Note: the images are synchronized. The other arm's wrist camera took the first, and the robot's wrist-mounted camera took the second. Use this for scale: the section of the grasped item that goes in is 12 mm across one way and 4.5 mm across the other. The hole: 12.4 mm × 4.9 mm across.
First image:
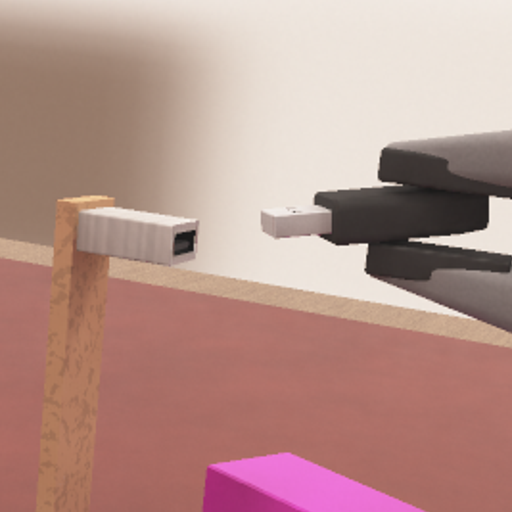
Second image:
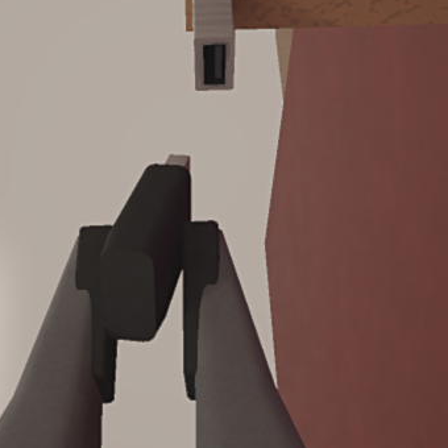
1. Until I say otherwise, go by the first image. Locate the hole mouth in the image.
[184, 242]
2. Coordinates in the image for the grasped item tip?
[267, 223]
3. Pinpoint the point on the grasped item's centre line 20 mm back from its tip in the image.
[362, 215]
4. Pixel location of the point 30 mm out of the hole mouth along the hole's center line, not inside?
[317, 263]
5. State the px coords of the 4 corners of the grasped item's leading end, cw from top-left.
[260, 209], [273, 215], [274, 239], [261, 231]
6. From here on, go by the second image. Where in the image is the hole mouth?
[214, 65]
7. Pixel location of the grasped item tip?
[180, 180]
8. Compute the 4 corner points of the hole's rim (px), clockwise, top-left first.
[203, 44], [226, 43], [225, 84], [203, 84]
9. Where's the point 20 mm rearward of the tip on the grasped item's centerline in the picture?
[160, 225]
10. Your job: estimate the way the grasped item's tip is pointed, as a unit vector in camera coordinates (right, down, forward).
[0.18, -0.39, 0.90]
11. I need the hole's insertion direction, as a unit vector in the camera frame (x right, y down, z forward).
[-0.01, -0.80, 0.60]
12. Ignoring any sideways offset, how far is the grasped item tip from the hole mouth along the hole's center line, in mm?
21.7 mm
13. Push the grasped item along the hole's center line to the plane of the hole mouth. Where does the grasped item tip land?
[179, 103]
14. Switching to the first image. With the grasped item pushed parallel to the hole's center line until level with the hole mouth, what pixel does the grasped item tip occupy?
[166, 208]
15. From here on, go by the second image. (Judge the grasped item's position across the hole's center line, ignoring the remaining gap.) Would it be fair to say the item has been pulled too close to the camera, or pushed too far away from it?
pushed
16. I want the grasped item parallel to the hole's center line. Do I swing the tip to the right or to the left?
left
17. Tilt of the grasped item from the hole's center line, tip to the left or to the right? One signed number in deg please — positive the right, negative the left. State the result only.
+10
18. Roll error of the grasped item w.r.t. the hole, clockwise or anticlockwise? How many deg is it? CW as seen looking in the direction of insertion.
2 degrees anticlockwise
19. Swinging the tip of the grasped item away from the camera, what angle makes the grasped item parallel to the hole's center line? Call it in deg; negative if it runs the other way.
-30
